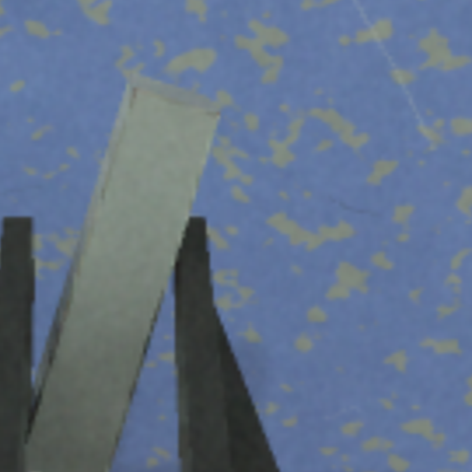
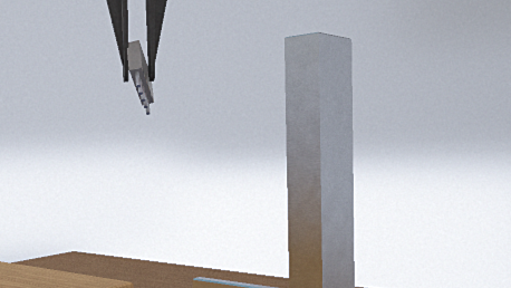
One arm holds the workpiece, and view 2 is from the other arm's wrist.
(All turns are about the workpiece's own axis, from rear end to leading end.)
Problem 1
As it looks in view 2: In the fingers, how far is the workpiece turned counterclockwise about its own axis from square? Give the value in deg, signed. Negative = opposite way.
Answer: 18
